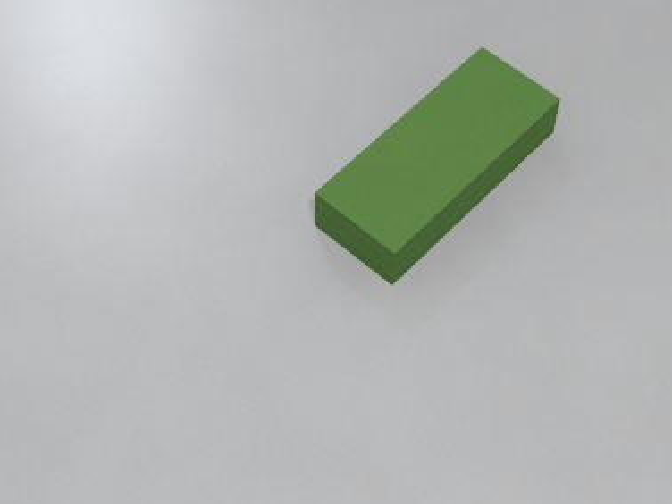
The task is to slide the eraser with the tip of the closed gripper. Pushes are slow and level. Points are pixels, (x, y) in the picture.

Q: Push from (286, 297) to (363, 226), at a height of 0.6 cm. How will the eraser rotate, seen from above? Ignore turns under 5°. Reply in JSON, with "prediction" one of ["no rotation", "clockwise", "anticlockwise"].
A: {"prediction": "no rotation"}
